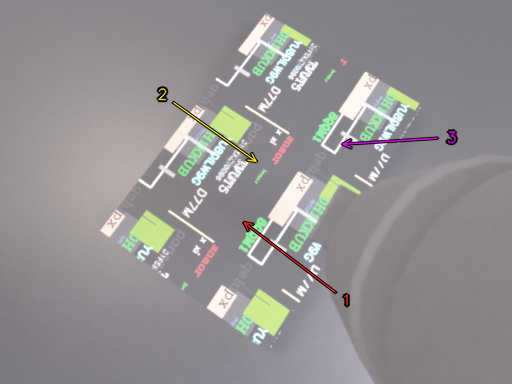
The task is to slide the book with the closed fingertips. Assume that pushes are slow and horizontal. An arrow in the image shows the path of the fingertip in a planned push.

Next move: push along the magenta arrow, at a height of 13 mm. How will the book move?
It slides, and turns counterclockwise by about 15° (seen from above).
